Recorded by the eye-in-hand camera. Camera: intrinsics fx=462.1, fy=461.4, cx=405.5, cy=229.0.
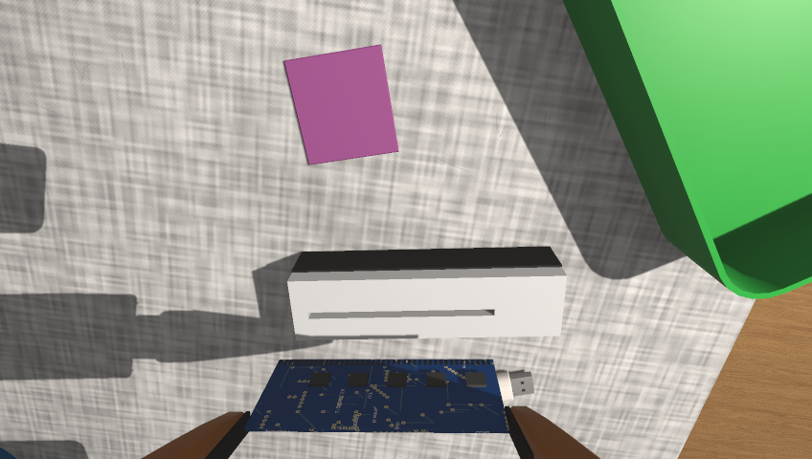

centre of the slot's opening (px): (400, 314)
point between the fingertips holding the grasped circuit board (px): (377, 417)
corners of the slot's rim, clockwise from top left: (308, 312), (494, 309), (493, 315), (309, 318)
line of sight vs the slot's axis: 33°
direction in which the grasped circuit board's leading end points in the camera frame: [0.04, -0.32, 0.95]
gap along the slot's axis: 32.7 mm
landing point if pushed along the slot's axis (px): (389, 314)
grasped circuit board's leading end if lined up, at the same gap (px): (398, 360)

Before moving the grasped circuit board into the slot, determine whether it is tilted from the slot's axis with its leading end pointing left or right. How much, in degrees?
2° right

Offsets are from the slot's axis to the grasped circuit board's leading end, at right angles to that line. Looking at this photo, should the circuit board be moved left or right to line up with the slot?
It should be moved right.

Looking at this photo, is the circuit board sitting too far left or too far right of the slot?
It's sitting too far left.

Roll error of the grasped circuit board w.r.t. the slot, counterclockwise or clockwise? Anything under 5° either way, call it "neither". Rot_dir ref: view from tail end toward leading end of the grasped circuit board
neither

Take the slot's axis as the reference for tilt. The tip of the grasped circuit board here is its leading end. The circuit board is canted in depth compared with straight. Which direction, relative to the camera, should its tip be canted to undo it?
Toward the camera

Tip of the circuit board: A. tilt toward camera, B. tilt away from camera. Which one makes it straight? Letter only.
A
